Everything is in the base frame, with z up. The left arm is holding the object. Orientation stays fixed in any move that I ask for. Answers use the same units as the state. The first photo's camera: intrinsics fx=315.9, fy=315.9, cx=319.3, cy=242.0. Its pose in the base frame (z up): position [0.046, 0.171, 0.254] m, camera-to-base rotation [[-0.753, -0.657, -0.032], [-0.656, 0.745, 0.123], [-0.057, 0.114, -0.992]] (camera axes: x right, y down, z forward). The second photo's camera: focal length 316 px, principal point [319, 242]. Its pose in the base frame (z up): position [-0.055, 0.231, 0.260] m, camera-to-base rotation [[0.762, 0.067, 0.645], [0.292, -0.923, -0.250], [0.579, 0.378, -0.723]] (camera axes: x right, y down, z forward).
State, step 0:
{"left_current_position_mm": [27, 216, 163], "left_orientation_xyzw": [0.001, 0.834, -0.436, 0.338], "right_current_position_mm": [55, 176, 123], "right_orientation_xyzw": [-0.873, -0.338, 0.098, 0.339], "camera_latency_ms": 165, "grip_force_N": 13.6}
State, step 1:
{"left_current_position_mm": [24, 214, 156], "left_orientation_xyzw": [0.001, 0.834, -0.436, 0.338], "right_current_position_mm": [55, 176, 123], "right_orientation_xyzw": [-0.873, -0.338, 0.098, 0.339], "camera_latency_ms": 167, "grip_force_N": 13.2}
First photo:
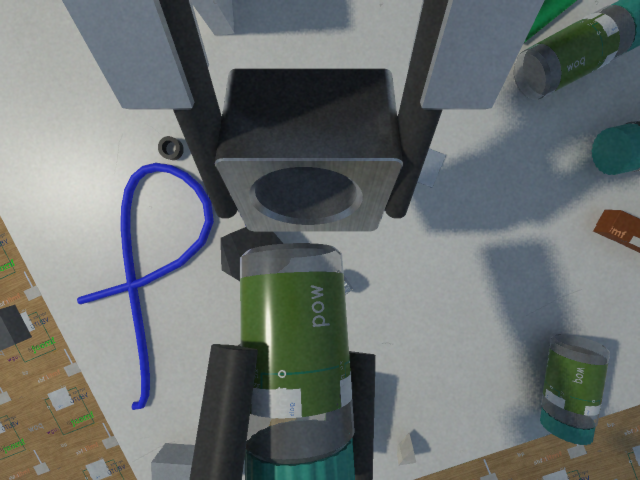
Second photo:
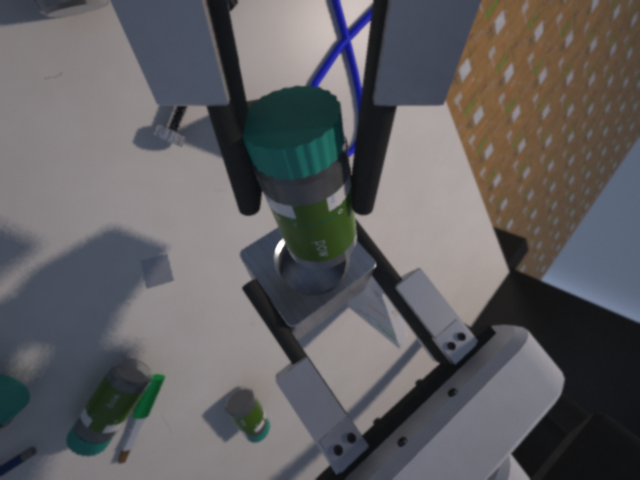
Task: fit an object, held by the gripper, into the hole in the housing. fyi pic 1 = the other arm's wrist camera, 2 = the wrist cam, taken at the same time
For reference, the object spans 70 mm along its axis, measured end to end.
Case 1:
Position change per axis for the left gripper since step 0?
[-3, -2, -7]

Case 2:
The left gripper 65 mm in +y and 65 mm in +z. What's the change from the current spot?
[0, 65, 65]
